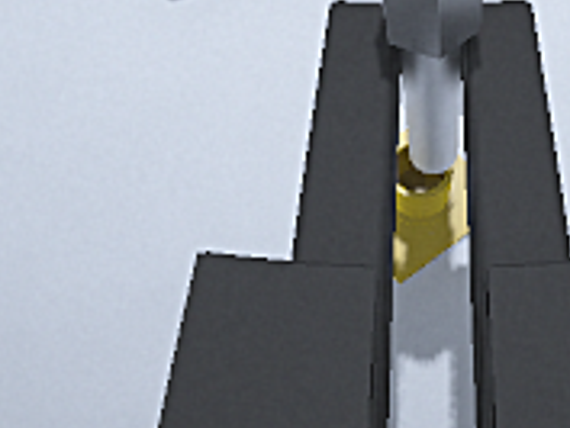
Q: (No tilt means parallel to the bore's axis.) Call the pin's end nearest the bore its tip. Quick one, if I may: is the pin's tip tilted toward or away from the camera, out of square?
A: Toward

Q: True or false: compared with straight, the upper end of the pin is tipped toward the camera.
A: False

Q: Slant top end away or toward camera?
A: toward

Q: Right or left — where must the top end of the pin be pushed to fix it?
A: It must be pushed to the right.

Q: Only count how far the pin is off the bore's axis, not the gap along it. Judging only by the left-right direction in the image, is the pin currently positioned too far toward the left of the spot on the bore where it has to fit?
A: No

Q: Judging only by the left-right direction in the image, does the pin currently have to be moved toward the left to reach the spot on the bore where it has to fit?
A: Yes
